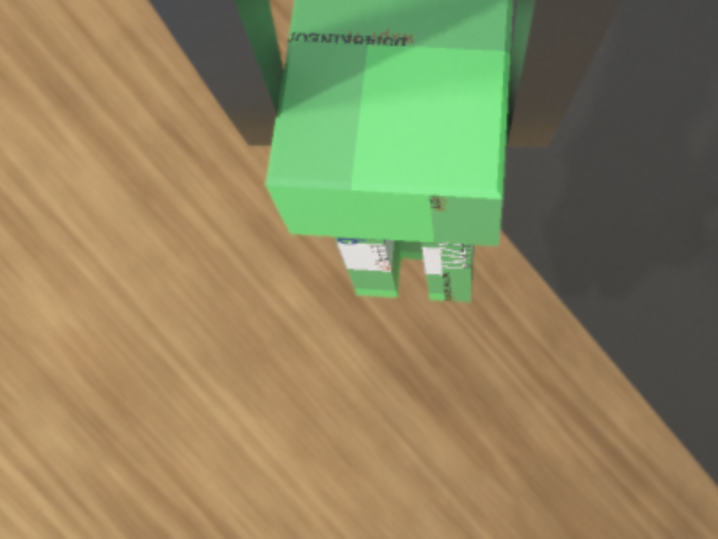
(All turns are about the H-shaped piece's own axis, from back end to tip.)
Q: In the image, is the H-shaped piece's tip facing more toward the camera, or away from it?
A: away
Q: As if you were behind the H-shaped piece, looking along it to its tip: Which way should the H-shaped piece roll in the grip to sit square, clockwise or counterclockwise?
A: counterclockwise
